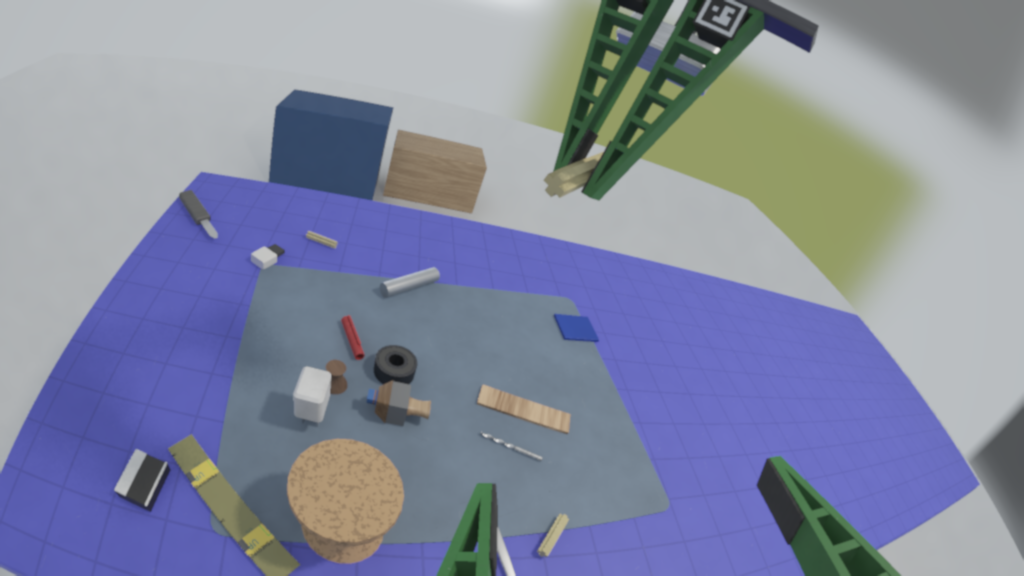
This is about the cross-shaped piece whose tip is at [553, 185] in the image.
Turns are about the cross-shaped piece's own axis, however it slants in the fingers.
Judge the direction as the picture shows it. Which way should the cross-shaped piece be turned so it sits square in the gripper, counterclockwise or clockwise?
counterclockwise
